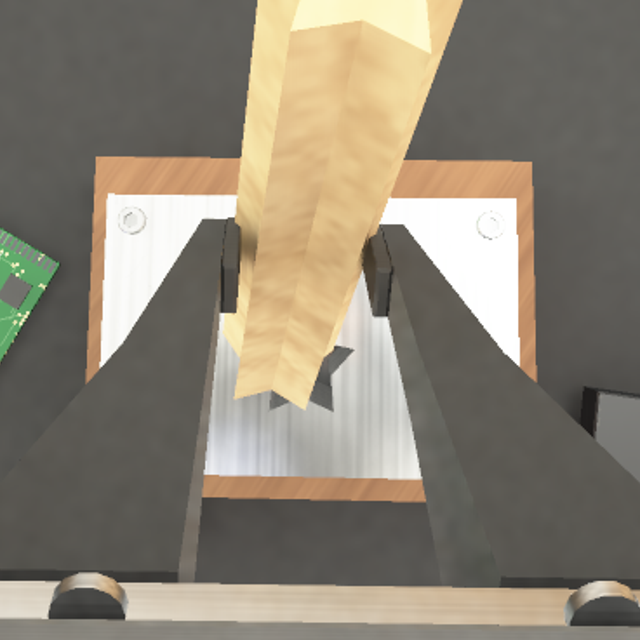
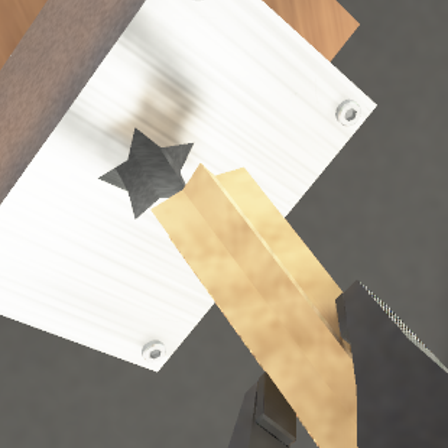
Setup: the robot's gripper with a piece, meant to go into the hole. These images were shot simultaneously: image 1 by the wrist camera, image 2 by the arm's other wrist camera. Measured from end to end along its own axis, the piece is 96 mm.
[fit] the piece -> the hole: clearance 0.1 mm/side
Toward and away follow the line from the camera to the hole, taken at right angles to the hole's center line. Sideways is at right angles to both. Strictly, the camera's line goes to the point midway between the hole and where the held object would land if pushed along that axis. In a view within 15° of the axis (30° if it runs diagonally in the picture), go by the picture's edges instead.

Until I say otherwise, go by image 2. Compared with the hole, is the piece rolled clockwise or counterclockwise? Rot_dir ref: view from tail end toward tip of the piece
clockwise

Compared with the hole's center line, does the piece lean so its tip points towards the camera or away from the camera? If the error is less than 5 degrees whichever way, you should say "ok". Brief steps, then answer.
If it were straight, the piece would be seen about 34° from end-on
It's seen about 61° from end-on
Its tail end leans 61 - 34 = 27° away from the camera, so its tip points towards the camera
Answer: towards

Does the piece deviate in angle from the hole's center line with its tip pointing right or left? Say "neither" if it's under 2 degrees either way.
left

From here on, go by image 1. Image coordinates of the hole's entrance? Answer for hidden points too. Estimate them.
(302, 366)

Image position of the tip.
(275, 358)

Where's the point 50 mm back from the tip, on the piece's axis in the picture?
(308, 221)

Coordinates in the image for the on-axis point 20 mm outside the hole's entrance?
(300, 375)

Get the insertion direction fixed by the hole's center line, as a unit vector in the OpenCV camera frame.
[0.02, 0.13, 0.99]

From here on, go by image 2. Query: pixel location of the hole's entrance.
(151, 174)

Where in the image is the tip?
(197, 197)

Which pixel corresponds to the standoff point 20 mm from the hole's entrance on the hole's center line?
(179, 221)

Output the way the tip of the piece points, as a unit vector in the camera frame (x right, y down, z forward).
[-0.58, -0.76, 0.30]

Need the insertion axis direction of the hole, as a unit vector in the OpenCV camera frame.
[-0.42, -0.57, 0.71]

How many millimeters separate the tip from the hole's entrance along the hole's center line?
15.7 mm

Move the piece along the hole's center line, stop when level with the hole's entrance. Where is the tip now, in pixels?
(174, 162)

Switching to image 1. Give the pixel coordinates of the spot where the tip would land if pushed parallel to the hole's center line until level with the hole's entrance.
(279, 352)
